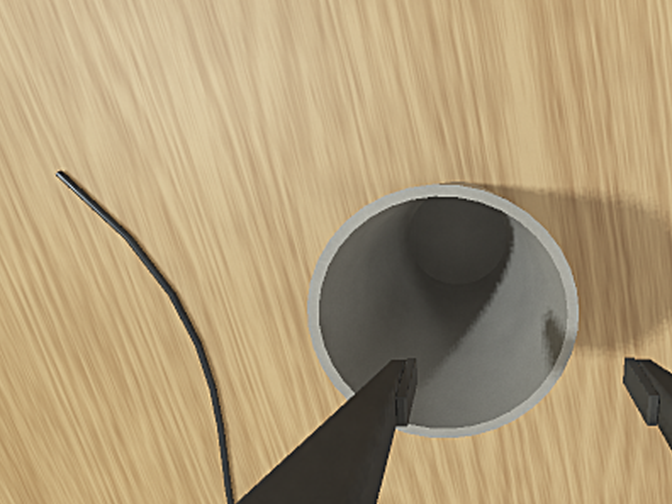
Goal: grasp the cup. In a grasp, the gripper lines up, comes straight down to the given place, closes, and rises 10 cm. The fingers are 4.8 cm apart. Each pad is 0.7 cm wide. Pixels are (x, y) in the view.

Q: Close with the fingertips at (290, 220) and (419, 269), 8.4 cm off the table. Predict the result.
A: It's held firmly, and lifts cleanly.
